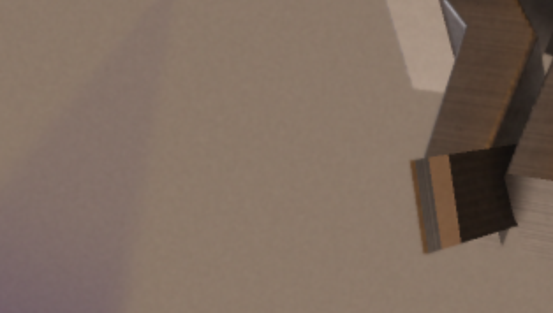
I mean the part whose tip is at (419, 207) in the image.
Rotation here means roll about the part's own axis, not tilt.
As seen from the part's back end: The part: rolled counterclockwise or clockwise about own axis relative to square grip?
clockwise

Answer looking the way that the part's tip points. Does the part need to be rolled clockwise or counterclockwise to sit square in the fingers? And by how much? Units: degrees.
counterclockwise, 17 degrees

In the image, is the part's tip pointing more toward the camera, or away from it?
toward

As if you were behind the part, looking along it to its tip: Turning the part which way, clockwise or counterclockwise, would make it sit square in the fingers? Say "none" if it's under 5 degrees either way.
counterclockwise

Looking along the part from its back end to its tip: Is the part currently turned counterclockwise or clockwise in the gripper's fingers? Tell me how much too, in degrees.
clockwise, 17 degrees
